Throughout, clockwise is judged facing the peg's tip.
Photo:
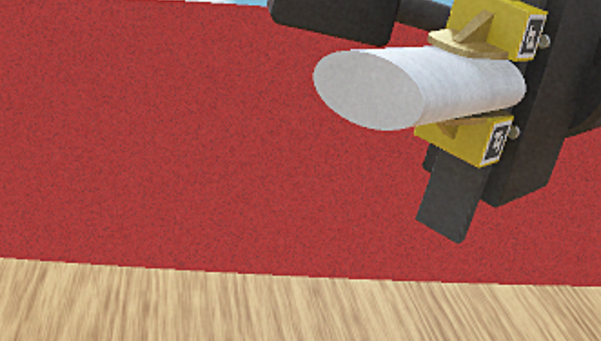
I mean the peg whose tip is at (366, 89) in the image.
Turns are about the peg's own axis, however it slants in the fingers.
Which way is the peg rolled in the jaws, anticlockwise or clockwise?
anticlockwise
